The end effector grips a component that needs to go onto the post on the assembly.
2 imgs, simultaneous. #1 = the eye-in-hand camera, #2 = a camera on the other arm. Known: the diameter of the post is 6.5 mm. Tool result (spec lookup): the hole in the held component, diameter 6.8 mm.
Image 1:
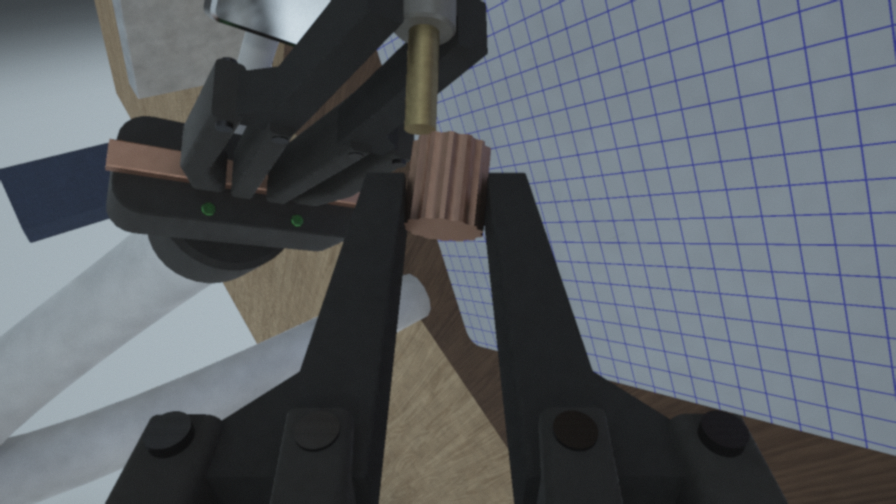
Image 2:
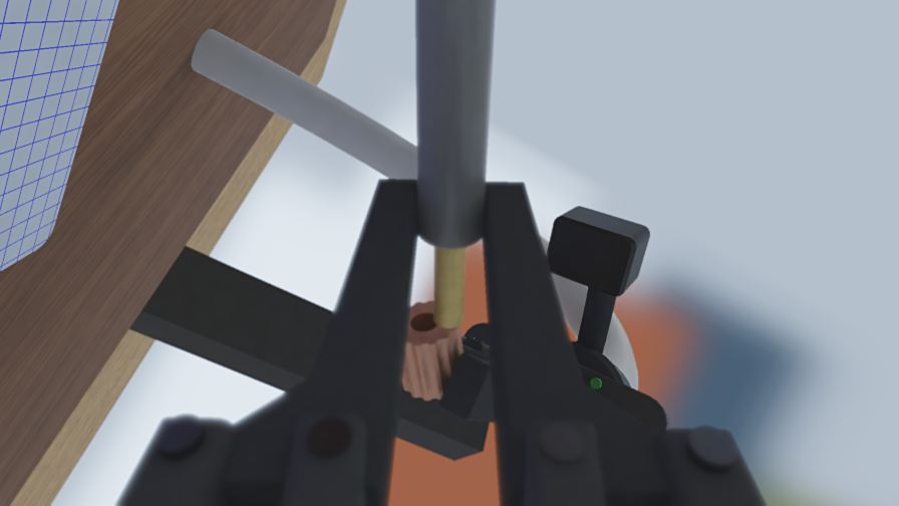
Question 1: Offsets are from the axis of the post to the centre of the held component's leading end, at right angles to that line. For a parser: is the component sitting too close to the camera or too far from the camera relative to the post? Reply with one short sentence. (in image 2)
It is too far from the camera.
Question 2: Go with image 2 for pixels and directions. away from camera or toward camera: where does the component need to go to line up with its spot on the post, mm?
toward camera, 3.8 mm
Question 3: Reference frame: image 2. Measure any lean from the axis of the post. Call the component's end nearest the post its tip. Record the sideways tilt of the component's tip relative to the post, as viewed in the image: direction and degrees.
Left, 7°
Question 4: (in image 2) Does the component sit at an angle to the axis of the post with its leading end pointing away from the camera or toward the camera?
toward
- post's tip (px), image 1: (420, 129)
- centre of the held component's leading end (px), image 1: (452, 148)
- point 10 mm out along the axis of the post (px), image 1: (418, 177)
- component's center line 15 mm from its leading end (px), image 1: (444, 219)
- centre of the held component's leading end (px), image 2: (424, 322)
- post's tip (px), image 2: (448, 319)
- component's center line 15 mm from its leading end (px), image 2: (432, 369)
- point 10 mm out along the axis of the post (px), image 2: (447, 353)
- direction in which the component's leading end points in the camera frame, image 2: [-0.11, -0.85, -0.52]
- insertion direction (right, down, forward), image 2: [0.02, -0.87, -0.49]
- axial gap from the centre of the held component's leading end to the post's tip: 3.8 mm
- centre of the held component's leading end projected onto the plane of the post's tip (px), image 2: (424, 308)
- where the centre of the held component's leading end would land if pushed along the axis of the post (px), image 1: (452, 130)
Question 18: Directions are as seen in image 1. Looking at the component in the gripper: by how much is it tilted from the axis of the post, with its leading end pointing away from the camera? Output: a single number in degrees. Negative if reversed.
+6
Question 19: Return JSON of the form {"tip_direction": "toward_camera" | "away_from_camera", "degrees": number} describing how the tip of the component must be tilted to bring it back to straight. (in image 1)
{"tip_direction": "toward_camera", "degrees": 6}
